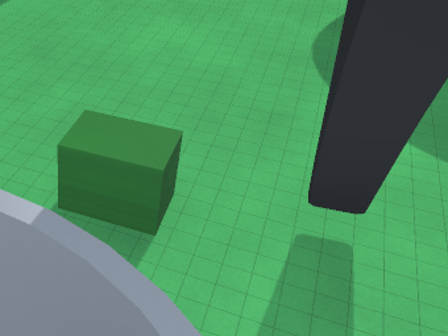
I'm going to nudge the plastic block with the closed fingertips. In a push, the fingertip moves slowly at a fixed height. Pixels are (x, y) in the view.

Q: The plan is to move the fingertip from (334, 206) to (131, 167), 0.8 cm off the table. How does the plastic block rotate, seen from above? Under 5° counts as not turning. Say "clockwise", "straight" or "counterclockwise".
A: counterclockwise
